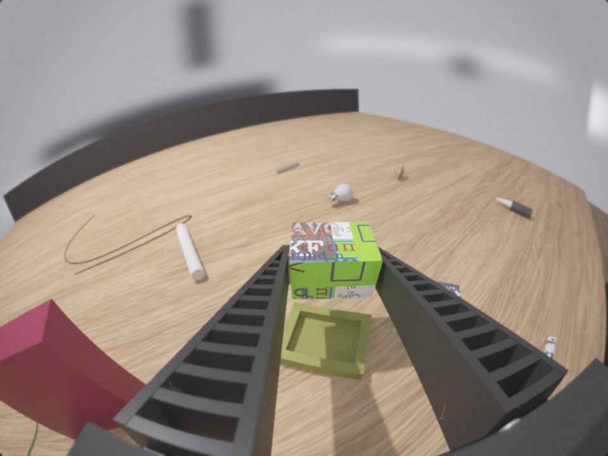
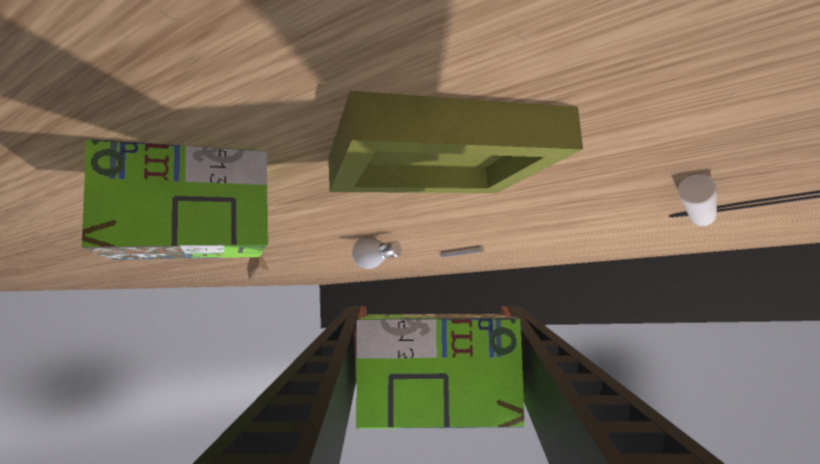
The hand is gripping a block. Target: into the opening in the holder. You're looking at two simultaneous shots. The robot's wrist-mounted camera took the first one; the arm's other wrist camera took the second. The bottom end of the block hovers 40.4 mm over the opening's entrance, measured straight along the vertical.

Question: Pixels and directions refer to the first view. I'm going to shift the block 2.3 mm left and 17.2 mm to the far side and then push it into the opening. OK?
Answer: No. That move goes the wrong way. Swing the block's rear end 3° left, pivoting on its leading end. Turn it 16° clockwise, as seen from its rear end. Shift the block 2.3 mm left and 17.2 mm to the near side. Then slide it straight in.
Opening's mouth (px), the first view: [325, 335]
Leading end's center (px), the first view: [330, 277]
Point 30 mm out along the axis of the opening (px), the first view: [325, 310]
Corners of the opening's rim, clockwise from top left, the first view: [300, 310], [361, 320], [354, 363], [285, 349]
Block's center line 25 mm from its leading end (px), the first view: [333, 244]
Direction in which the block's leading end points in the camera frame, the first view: [0.01, 0.82, 0.58]
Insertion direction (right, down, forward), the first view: [0.06, 0.82, 0.57]
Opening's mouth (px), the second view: [442, 173]
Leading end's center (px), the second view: [435, 316]
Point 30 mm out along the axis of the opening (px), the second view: [449, 279]
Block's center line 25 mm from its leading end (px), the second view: [436, 401]
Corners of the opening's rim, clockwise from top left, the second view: [376, 151], [545, 156], [487, 188], [353, 187]
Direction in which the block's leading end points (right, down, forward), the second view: [-0.01, -0.99, 0.15]
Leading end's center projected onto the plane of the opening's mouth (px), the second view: [426, 188]
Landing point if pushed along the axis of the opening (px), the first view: [329, 315]
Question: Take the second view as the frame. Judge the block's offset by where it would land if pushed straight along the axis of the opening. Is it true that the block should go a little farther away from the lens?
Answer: No
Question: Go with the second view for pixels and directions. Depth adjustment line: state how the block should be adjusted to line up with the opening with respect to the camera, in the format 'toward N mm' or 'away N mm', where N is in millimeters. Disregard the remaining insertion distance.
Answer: toward 16.6 mm
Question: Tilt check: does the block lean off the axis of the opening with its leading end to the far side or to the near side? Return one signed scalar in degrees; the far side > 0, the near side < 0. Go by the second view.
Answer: +1
